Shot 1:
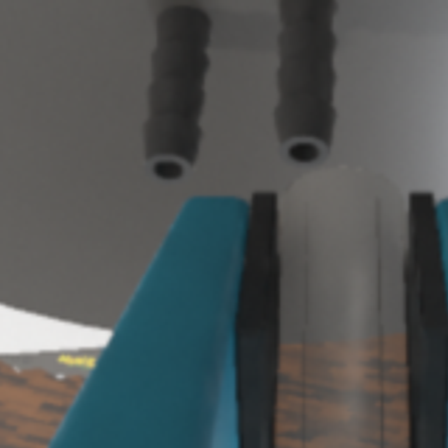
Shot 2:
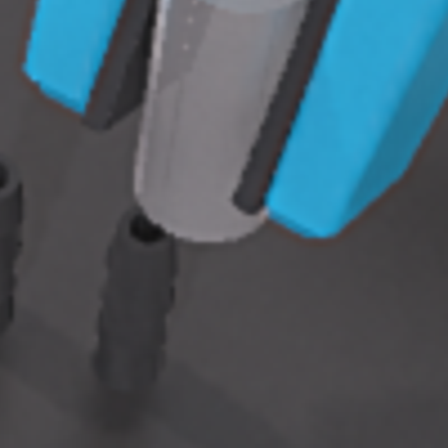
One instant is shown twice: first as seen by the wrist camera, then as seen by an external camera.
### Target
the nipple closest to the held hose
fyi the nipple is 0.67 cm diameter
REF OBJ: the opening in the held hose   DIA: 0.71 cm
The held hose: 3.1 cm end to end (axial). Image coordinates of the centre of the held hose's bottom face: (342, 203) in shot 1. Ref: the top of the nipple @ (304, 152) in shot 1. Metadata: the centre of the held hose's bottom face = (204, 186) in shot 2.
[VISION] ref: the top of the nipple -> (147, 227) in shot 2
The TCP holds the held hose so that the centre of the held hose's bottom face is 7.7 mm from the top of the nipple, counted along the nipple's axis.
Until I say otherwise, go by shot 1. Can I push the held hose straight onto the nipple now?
Not yet. Move the held hose 4.0 mm left and 1.6 mm away from the camera. Then push it straight on.
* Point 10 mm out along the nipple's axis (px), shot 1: (302, 230)
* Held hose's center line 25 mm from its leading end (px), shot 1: (342, 425)
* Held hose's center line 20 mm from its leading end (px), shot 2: (229, 42)
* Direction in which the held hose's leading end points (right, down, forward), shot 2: [-0.07, 0.66, 0.75]
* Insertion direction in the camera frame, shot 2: [-0.07, 0.66, 0.75]
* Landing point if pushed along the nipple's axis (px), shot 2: (195, 238)
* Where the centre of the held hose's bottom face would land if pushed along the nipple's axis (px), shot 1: (342, 143)
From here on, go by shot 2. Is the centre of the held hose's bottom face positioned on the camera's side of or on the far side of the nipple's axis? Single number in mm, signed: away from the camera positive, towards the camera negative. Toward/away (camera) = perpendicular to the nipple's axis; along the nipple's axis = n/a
-0.2
